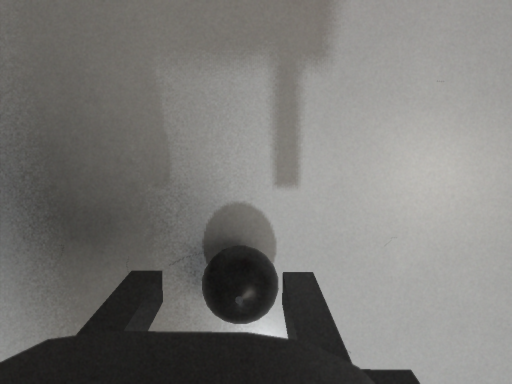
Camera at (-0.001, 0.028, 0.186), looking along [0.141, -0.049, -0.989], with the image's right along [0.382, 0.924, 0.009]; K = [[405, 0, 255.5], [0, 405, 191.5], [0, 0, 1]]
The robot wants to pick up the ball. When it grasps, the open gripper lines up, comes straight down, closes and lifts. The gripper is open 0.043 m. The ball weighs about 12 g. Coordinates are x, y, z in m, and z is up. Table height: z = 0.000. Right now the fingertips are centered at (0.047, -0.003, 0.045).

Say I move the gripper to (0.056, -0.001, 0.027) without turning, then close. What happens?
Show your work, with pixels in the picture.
Open fingertips: (187, 286) and (291, 287)
Their height above the table: 0.027 m
Way in: clear.
The fingers overlap it by 0.007 m from their tips.
They meet a corner or a slope.
That's too steep for friction to hold.
Answer: It slips out of the fingers as they lift.
